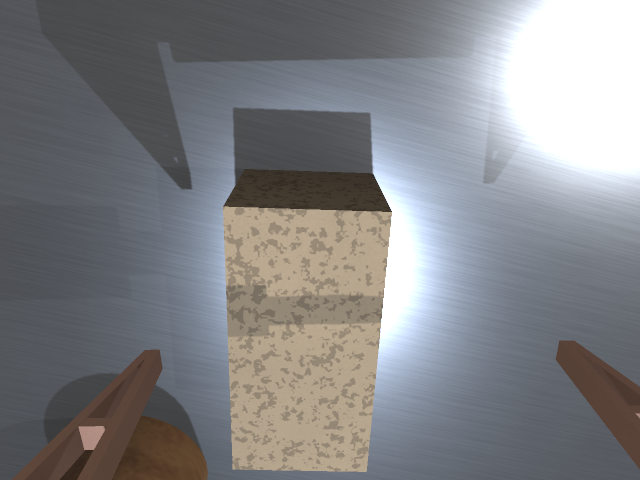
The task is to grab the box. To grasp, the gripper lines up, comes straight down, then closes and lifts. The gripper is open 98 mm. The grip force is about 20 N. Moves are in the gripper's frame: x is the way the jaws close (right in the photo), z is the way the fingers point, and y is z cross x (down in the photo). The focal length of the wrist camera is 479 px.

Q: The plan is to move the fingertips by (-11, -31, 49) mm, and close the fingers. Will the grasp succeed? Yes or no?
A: Yes

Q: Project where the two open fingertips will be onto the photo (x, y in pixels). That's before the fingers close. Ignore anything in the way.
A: (157, 185) and (464, 179)

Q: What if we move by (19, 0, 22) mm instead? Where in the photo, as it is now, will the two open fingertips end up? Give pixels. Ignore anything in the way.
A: (249, 311) and (586, 304)

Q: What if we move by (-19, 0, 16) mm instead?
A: (107, 326) and (461, 318)

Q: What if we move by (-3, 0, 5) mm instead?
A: (153, 347) and (535, 339)
